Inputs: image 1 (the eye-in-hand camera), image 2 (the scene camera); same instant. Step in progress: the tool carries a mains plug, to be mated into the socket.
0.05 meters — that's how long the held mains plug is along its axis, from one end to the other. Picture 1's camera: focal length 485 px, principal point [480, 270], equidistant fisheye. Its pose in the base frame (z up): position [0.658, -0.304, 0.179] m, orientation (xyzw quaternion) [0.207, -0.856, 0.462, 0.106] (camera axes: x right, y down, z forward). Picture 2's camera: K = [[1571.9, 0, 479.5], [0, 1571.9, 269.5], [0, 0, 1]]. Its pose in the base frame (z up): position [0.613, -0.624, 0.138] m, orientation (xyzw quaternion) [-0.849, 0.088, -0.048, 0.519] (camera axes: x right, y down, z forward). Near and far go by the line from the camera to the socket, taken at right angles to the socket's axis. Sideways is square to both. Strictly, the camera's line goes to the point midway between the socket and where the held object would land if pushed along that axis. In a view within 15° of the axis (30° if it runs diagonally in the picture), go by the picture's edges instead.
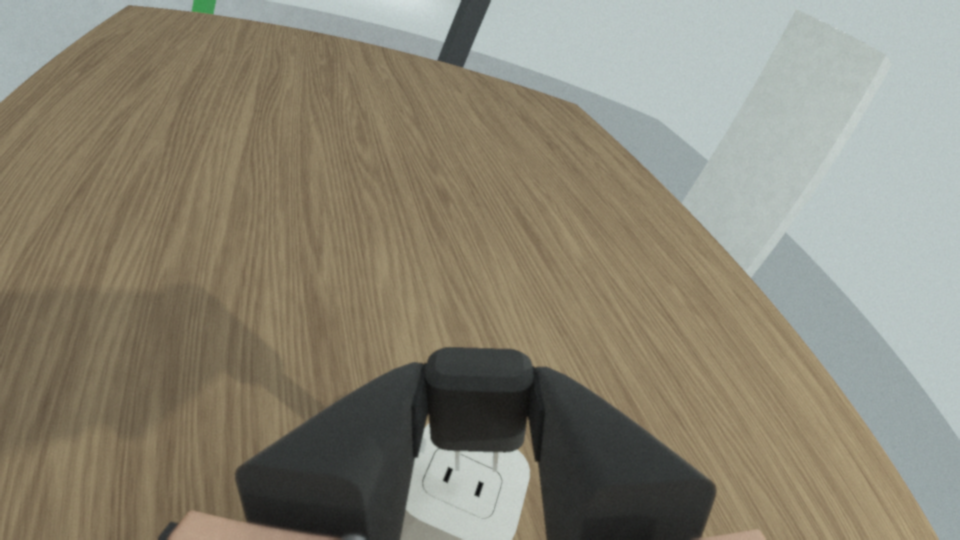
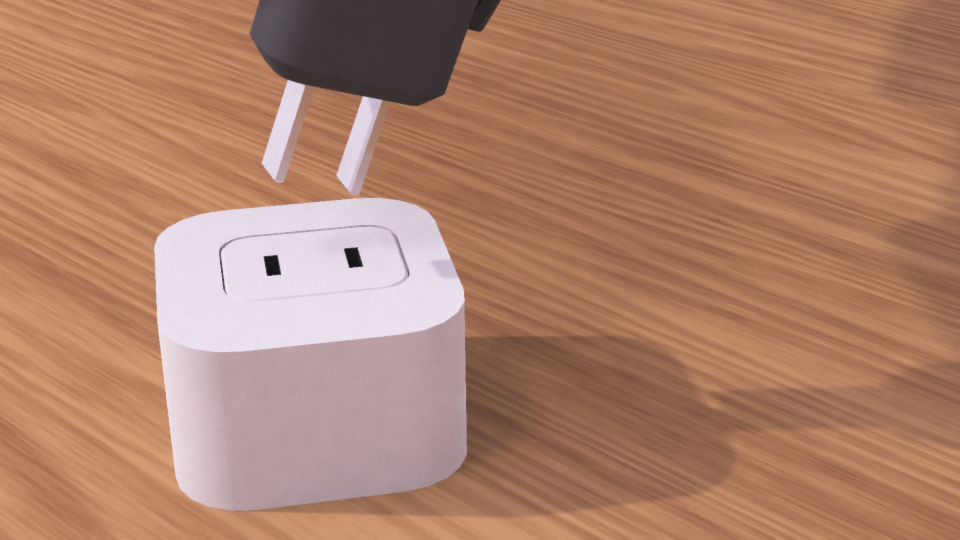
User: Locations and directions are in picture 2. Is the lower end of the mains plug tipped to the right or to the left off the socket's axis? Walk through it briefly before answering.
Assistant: Lower end at [310, 180]
20 mm back along its center line: [350, 59]
If it were straight, that would be at [302, 56]
The difference has a component of 47.8 px to the right
At about 6.81 px/mm, that's 47.8 / 6.81 = 7.0 mm
Its upper end leans asin(7.0 / 20) = 20° that way, so its lower end points to the left
=> left

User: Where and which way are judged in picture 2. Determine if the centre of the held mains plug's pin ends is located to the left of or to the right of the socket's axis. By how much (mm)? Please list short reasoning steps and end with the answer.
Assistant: Lower end at [310, 180], socket at [313, 261]
Gap along the axis ≈ 13.7 mm
Pushed straight in, it lands at [315, 260]
Its miss has a component of 2.2 px to the right
Scale that way ≈ 6.43 px/mm
Offset = 2.2 / 6.43 = 0.3 mm
=> right, 0.3 mm

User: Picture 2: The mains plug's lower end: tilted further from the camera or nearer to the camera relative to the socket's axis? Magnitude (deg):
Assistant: nearer, 3°

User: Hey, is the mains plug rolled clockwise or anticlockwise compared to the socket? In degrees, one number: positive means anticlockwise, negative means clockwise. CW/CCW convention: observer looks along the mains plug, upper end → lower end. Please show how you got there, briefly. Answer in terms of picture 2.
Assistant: Across its lower end, its midline runs from [267, 173] to [351, 187]
Matched to the socket, that would run from [265, 169] to [354, 192]
So it's rolled about 14° anticlockwise
=> 14
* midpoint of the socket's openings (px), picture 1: [463, 482]
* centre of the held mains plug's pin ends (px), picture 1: [476, 464]
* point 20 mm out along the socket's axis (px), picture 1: [484, 456]
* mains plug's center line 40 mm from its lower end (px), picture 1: [478, 386]
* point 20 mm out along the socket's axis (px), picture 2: [305, 142]
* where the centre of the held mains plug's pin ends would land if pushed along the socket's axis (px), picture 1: [462, 481]
